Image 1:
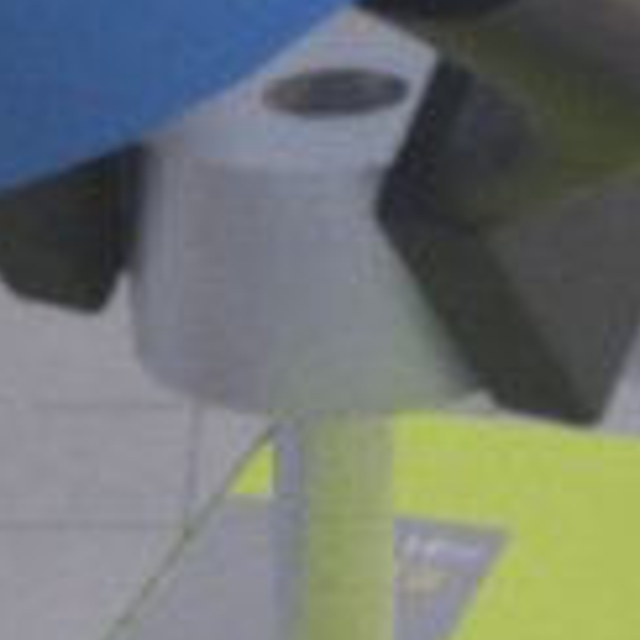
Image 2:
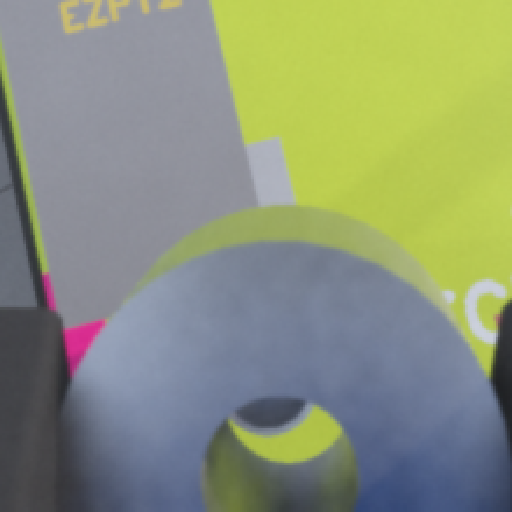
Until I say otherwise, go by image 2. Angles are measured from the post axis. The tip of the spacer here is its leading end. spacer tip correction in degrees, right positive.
-3
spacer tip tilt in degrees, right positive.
3
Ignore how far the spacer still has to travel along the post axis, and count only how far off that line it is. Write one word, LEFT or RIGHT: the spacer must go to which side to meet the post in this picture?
LEFT
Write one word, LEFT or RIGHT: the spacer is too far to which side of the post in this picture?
RIGHT
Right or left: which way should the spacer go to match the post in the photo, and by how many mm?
Left, 1.4 mm
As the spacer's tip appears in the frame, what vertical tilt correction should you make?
Tip tilted down
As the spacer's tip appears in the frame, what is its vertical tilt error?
Tip tilted up
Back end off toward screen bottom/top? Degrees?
Toward screen bottom, 2°
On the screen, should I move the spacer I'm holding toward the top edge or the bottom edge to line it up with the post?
top
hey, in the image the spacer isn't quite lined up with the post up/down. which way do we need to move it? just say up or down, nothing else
up
